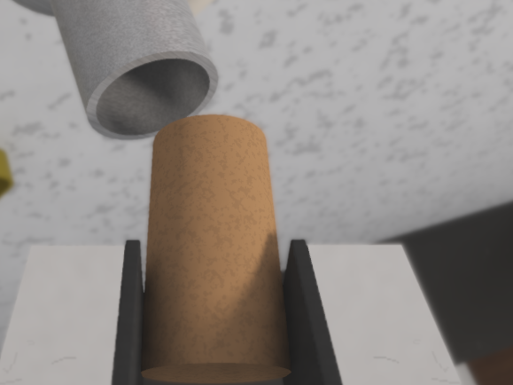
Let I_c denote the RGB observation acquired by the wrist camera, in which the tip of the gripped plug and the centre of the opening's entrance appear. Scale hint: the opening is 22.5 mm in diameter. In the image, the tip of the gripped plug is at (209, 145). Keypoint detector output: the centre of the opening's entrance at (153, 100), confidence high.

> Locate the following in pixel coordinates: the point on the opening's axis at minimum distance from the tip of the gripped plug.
(176, 161)
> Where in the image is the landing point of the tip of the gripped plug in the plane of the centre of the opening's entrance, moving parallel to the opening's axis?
(184, 84)
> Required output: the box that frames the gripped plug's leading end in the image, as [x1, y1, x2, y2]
[152, 114, 266, 171]
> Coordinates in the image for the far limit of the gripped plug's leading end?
(216, 171)
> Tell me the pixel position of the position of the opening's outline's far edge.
(166, 128)
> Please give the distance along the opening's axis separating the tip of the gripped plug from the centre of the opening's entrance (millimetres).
13.8 mm
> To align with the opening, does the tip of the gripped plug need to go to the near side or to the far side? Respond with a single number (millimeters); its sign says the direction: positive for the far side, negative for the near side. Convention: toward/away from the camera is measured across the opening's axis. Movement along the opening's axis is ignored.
+1.0
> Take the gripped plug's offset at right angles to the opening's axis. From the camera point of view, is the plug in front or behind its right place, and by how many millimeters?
In front, 1.0 mm
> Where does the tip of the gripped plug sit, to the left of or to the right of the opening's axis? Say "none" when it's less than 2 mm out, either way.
right
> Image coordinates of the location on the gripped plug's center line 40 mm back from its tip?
(215, 374)
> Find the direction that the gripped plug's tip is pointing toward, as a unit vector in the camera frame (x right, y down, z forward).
[0.00, -0.94, 0.35]
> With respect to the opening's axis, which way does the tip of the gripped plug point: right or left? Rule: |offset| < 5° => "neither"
right
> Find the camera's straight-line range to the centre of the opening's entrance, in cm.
11.2 cm
